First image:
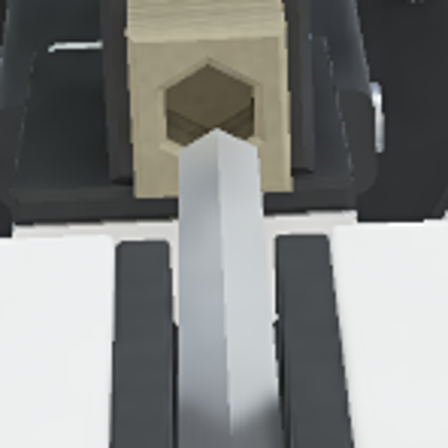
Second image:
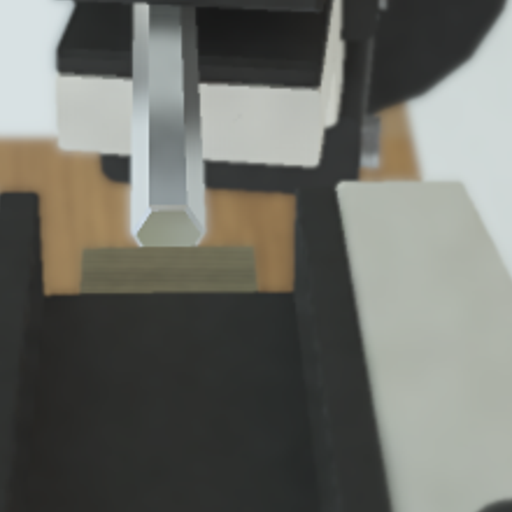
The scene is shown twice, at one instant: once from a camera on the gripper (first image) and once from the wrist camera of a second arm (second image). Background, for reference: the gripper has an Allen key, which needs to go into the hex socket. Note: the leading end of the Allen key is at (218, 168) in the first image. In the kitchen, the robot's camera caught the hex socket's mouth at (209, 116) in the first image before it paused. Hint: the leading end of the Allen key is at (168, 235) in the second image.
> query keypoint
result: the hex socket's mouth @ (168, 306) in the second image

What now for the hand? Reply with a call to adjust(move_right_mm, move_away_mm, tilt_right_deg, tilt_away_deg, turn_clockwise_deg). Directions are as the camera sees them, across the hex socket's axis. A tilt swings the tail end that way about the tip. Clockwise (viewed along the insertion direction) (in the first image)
adjust(-0.3, -0.1, 0, 0, 0)
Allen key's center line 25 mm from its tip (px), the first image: (229, 414)
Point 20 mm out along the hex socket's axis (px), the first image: (218, 279)
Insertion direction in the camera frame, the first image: [0.03, -0.31, 0.95]
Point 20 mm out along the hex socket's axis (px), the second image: (165, 117)
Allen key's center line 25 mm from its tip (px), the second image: (164, 30)
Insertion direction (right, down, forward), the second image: [-0.03, 0.45, -0.89]
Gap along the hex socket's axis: 7.2 mm
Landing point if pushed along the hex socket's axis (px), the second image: (169, 310)
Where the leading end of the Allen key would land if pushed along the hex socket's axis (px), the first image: (215, 116)
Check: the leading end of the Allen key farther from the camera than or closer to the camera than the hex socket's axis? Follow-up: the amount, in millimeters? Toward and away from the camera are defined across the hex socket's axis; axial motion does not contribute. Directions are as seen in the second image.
Farther, 0.3 mm
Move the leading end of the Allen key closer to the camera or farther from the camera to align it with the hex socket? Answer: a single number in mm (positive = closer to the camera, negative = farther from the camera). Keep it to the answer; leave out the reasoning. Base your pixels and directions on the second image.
+0.3
